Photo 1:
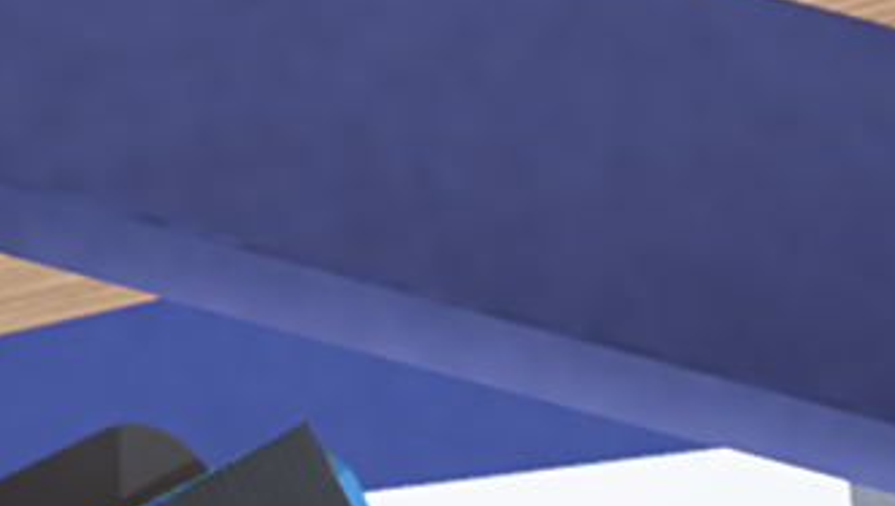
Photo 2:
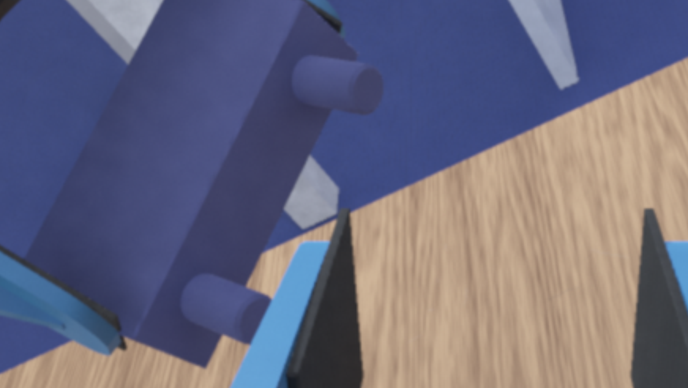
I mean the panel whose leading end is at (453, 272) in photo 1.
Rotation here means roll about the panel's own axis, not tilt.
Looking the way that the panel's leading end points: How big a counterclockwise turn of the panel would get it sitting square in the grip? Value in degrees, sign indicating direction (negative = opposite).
15
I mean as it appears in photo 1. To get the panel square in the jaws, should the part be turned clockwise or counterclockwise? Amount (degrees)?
Counterclockwise, 15°
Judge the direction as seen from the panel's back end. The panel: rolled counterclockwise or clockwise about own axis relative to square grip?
Clockwise
